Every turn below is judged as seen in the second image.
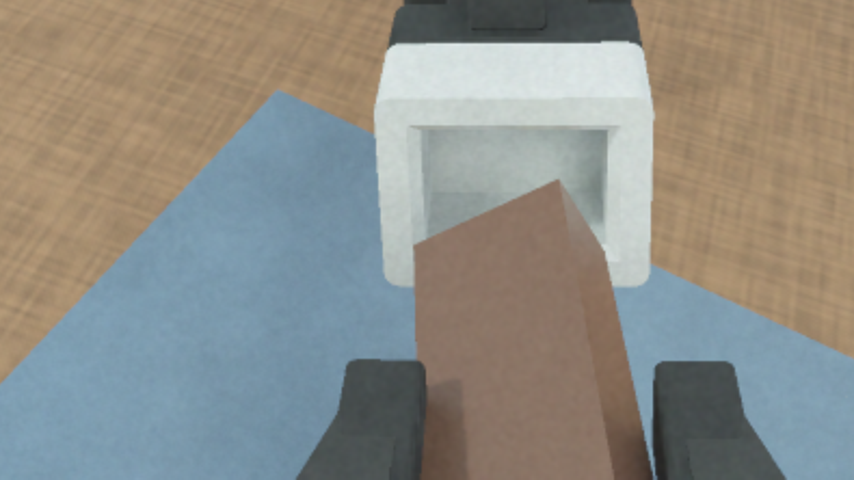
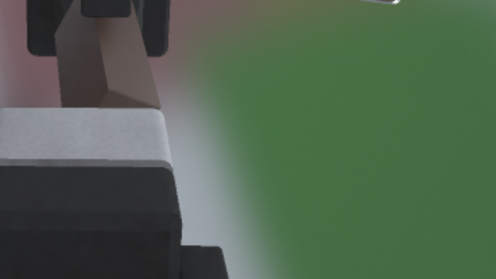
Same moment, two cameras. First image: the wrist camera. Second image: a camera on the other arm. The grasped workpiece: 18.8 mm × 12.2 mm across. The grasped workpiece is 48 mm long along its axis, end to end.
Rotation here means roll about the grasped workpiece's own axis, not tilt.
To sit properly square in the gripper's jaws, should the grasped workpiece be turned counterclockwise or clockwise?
counterclockwise
